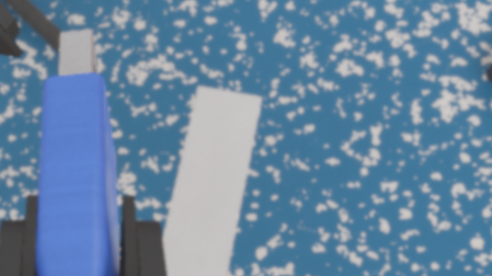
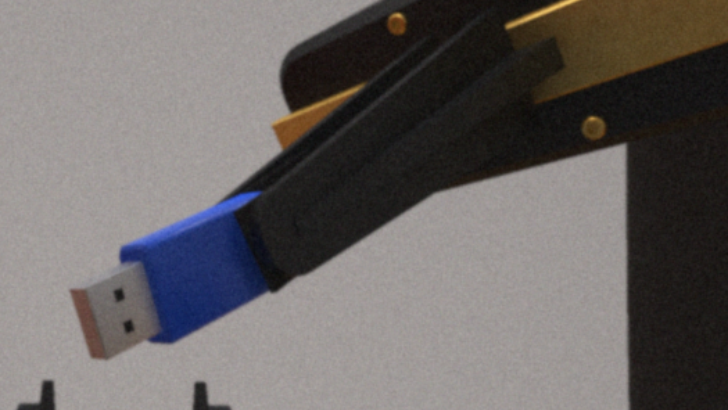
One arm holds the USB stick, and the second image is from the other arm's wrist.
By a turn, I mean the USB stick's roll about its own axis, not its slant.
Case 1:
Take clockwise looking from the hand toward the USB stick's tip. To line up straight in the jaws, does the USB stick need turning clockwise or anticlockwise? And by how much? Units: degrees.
Clockwise, 8°
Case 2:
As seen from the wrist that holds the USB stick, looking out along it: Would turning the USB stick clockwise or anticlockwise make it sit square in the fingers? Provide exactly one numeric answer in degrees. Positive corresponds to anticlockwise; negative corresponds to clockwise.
-8
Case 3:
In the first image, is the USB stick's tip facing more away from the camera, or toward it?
Away
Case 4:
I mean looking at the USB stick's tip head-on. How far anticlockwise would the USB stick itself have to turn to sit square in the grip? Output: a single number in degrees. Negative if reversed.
8
